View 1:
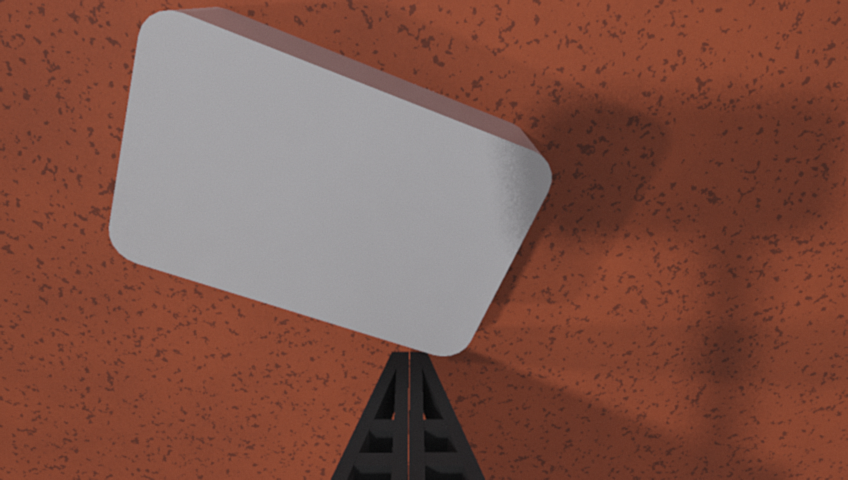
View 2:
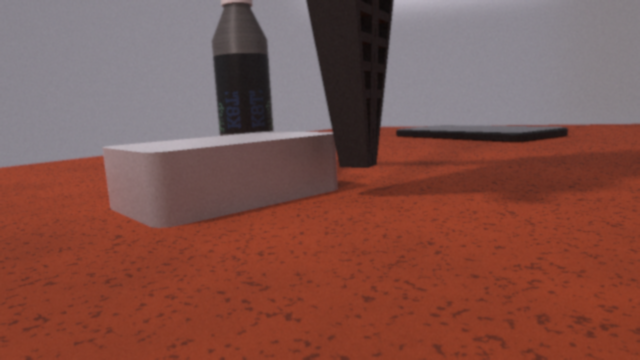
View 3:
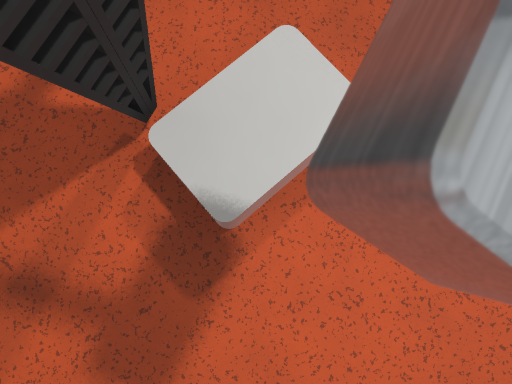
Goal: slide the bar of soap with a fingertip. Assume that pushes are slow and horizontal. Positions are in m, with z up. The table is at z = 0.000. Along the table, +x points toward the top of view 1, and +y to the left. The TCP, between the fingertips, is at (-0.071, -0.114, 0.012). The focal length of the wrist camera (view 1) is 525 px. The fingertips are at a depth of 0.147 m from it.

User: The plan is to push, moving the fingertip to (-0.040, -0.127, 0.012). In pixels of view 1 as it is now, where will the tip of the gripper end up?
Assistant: (455, 272)

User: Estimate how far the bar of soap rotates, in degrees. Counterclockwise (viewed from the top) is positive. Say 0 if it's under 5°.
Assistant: 20
